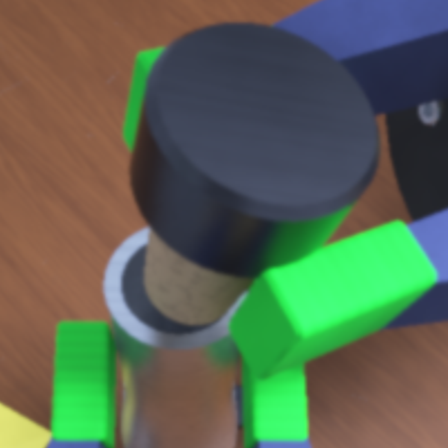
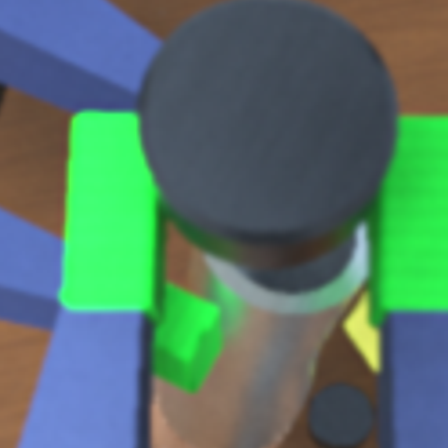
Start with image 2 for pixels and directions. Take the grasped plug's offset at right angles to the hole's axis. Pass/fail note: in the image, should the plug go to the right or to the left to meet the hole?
To the right
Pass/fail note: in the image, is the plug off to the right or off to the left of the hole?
Off to the left
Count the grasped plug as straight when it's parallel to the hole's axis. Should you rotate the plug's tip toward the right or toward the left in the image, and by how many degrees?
Toward the left, 4°
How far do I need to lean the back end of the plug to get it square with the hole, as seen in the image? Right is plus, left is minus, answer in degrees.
4°
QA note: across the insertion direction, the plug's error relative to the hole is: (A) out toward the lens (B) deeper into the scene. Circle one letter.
A
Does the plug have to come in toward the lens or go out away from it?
out
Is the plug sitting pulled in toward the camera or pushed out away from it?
Pulled in toward the camera, 1.2 mm.
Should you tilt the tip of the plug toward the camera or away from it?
toward
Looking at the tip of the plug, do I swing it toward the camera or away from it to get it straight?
Toward
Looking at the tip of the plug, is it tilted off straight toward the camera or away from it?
Away
